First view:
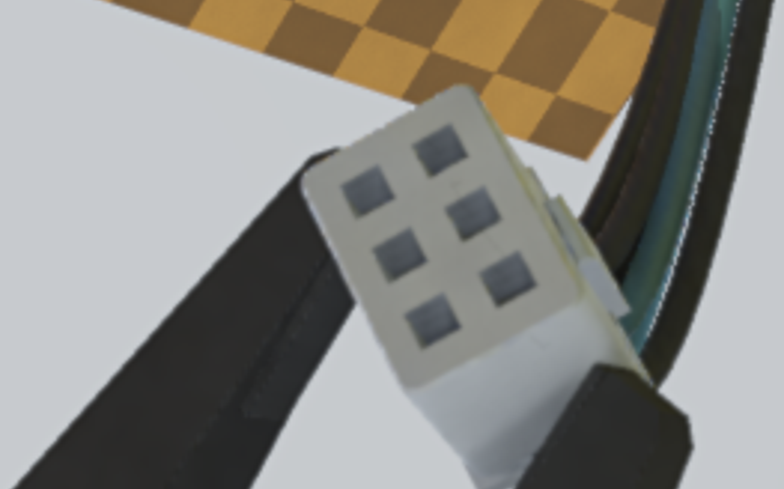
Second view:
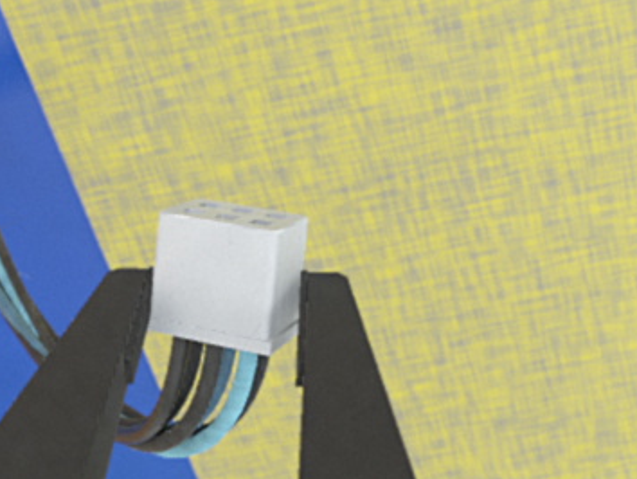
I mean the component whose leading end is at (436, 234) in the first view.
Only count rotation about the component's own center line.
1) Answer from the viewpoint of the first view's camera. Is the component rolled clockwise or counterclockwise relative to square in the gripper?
Clockwise
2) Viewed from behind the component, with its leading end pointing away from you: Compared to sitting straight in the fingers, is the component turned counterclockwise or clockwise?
Counterclockwise
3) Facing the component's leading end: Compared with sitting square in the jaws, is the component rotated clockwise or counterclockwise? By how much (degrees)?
20° clockwise
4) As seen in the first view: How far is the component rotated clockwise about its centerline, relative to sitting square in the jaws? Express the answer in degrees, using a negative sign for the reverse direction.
20
